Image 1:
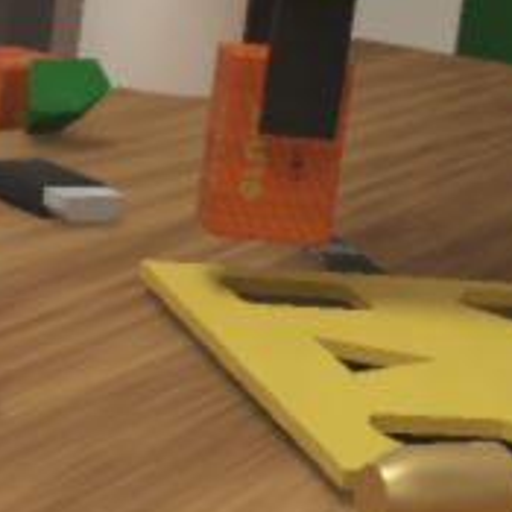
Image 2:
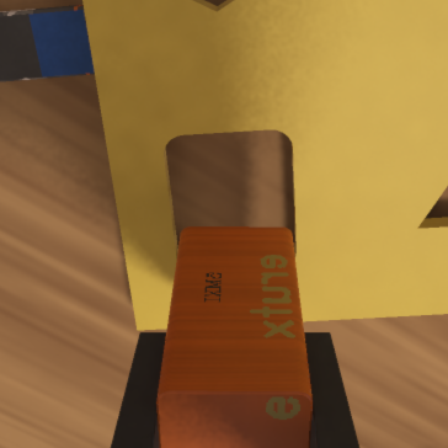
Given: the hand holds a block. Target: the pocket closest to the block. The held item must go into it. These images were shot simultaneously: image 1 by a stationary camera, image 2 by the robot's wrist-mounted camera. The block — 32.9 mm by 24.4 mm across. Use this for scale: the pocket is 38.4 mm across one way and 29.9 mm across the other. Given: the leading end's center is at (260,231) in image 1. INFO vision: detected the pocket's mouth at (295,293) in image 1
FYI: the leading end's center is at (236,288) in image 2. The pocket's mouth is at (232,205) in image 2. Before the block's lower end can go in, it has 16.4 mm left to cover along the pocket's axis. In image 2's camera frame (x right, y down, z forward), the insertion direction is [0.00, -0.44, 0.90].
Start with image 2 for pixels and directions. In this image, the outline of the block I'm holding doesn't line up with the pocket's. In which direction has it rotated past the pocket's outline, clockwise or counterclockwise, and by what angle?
Clockwise, 4°.

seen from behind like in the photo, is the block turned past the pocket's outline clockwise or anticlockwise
clockwise

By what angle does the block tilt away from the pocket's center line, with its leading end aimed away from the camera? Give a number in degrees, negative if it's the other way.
1

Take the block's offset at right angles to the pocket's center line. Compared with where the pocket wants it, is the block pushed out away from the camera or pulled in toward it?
Pushed out

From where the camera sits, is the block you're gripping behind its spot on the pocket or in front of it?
Behind
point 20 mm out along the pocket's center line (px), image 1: (305,221)
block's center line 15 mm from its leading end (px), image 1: (268,177)
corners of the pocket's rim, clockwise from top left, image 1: (213,275), (344,283), (379,311), (243,303)
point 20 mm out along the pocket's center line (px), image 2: (232,252)
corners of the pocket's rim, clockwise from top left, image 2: (161,136), (292,128), (297,267), (178,274)
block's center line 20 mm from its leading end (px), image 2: (235,348)
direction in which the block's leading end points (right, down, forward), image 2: [0.01, -0.44, 0.90]
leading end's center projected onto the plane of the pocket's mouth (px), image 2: (236,247)
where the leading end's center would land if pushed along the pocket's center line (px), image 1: (253,290)

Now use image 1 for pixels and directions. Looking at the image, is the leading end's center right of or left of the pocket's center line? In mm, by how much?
11.4 mm left
